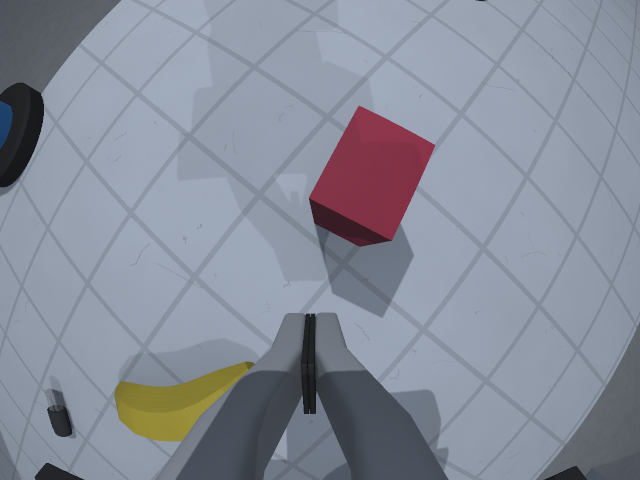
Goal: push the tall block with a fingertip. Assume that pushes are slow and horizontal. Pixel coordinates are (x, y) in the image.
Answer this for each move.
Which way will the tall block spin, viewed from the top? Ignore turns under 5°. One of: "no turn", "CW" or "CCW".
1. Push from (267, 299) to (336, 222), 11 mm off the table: no turn
